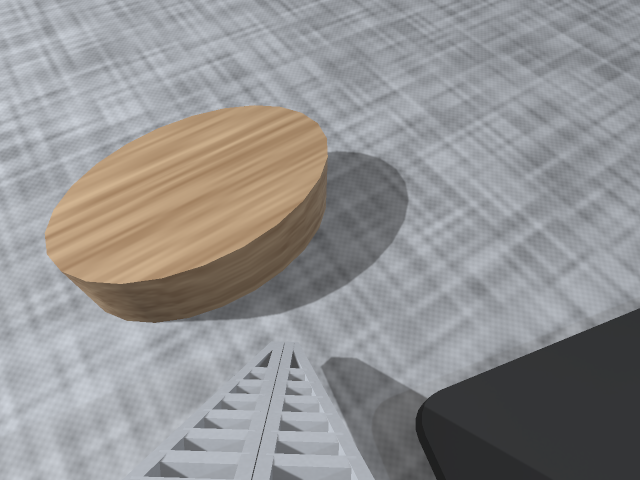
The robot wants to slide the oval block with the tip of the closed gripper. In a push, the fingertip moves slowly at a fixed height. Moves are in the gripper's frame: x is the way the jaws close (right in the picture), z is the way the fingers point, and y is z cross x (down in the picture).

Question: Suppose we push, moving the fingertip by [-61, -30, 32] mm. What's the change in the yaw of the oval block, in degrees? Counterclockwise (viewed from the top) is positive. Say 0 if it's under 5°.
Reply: -43

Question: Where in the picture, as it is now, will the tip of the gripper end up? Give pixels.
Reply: [119, 217]
